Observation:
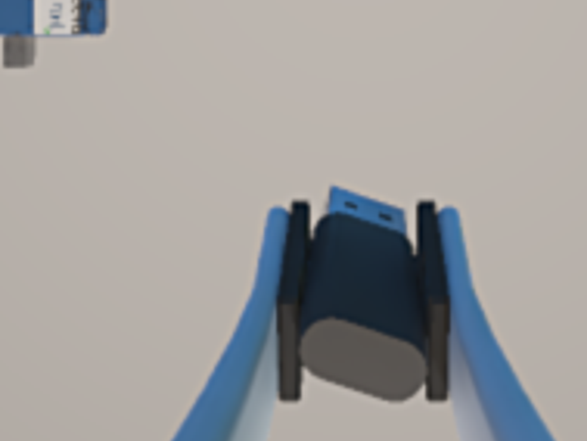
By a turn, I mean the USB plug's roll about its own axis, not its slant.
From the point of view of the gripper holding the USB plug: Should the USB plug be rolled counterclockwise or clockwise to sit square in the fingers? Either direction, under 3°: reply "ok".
counterclockwise
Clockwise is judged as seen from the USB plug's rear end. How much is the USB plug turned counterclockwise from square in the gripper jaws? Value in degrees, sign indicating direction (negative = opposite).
-19
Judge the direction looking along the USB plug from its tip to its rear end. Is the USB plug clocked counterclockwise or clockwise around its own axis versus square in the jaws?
counterclockwise
